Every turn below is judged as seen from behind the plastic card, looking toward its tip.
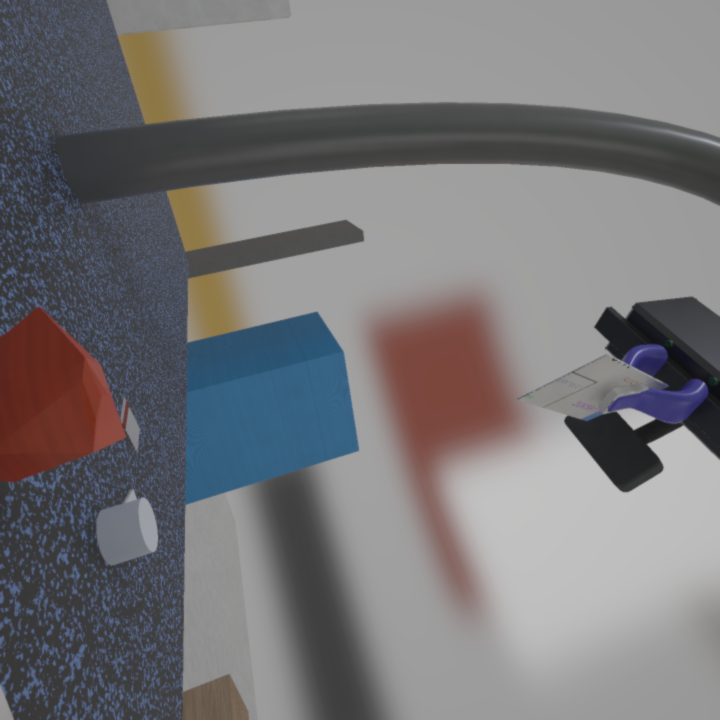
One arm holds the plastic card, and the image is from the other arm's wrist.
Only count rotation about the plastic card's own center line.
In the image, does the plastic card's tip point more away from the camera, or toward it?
Toward

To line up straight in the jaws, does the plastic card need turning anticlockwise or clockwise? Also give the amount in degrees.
17° clockwise

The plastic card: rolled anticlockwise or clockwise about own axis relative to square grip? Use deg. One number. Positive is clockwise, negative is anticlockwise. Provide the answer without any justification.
-17
